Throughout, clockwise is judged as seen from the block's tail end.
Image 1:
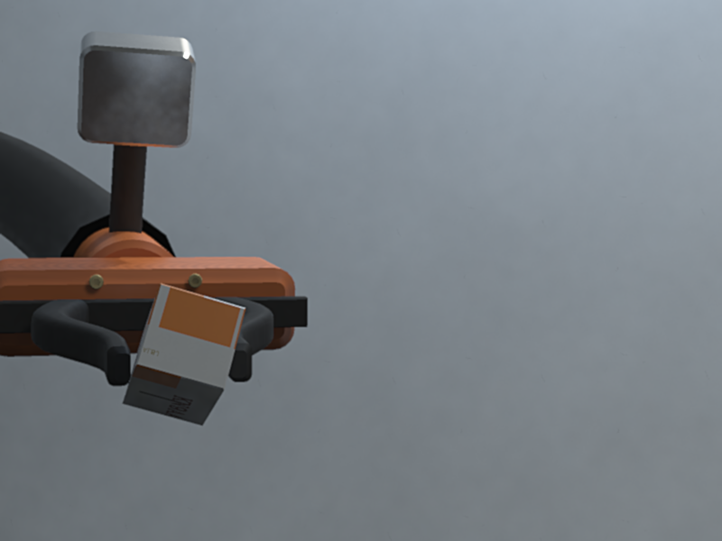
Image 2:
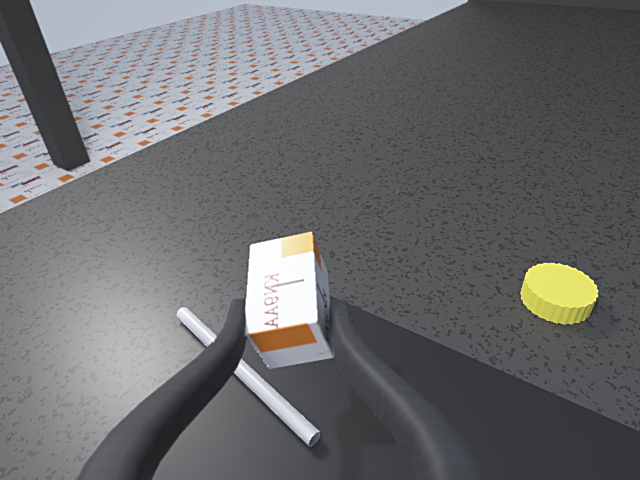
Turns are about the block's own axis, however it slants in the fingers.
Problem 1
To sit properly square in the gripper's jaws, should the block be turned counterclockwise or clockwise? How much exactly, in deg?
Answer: 18° clockwise
